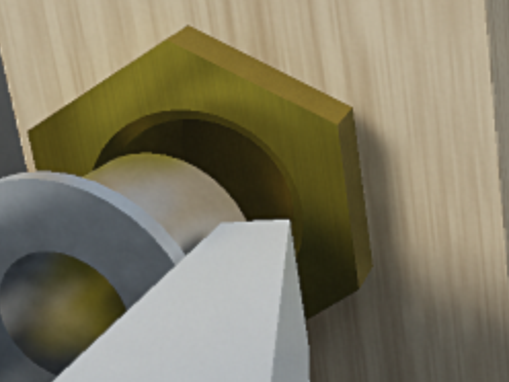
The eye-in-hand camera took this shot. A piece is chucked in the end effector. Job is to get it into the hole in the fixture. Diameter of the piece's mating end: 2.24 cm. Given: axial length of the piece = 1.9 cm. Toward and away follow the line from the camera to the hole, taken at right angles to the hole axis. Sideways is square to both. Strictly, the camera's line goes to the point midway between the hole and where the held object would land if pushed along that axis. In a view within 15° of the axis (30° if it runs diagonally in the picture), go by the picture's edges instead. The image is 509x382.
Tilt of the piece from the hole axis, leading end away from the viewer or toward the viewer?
Toward
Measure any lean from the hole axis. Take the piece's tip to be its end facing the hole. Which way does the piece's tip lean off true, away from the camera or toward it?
Toward
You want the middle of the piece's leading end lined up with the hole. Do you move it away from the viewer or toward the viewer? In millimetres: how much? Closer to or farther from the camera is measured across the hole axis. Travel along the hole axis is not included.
Away, 0.3 mm
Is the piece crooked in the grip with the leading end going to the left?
No
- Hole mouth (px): (196, 212)
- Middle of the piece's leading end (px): (165, 244)
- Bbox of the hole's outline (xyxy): [103, 123, 289, 295]
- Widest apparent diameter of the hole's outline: 194 px
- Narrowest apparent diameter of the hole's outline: 163 px
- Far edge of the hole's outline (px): (138, 269)
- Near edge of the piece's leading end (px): (221, 187)
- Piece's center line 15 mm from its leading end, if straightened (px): (107, 302)
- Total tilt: 9°
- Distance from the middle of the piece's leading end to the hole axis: 0.3 mm
